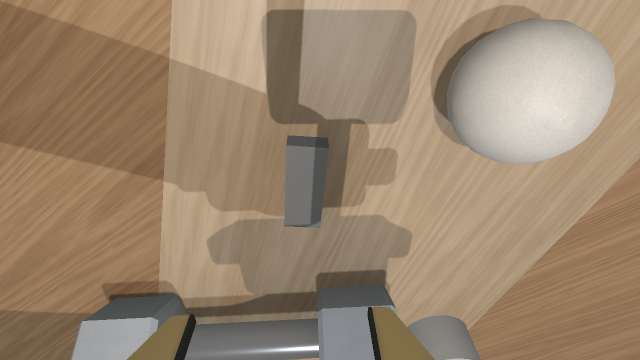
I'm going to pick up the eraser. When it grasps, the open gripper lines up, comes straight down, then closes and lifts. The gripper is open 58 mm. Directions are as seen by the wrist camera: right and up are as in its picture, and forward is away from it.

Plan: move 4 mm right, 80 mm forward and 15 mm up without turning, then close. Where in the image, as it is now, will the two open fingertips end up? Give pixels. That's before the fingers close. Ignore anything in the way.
(256, 232) and (354, 228)

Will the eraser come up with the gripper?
No.
